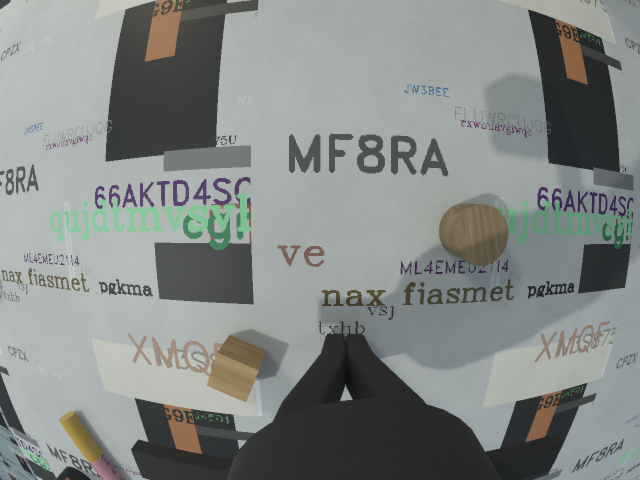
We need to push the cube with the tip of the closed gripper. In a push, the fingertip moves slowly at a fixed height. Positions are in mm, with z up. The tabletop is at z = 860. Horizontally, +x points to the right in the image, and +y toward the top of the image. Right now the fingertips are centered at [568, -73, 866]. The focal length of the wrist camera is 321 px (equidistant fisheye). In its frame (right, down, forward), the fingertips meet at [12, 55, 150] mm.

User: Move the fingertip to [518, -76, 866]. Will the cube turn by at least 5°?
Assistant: Yes.
